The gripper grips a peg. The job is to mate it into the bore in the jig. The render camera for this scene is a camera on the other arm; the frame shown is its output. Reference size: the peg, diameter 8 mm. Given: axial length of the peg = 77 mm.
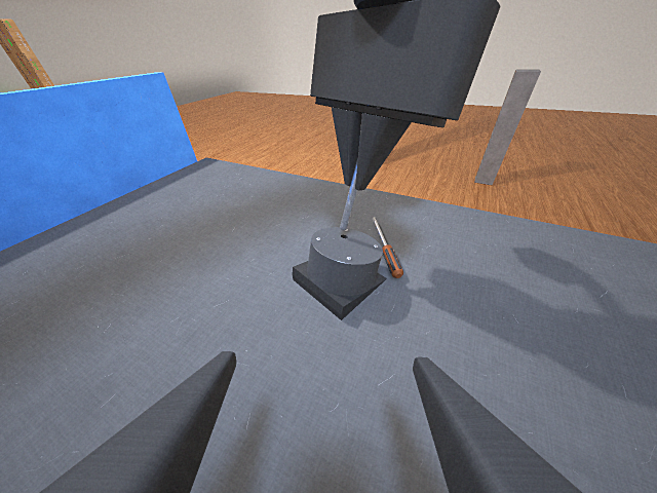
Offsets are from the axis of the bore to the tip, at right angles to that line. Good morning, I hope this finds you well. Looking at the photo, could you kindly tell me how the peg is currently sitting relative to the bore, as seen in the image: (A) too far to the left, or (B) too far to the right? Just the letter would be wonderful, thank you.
A
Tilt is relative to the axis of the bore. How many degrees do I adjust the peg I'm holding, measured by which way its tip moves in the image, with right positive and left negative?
3°
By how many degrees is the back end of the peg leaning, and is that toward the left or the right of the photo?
3°, toward the right.
